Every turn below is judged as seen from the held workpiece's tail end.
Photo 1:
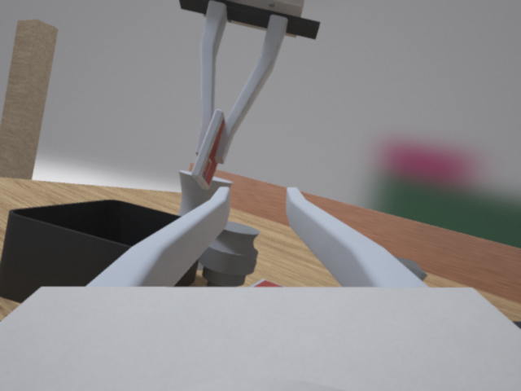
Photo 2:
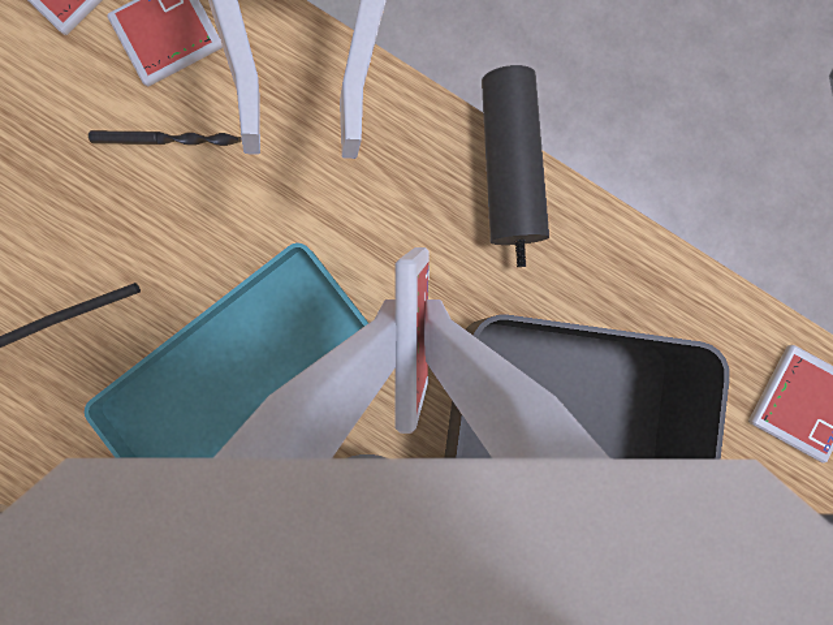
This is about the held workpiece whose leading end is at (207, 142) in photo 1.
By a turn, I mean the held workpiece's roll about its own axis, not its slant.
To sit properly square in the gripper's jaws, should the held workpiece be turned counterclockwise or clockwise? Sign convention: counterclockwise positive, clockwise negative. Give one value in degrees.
-6

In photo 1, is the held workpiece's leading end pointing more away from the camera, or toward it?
toward

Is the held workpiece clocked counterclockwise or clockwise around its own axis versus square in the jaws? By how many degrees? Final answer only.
6° counterclockwise
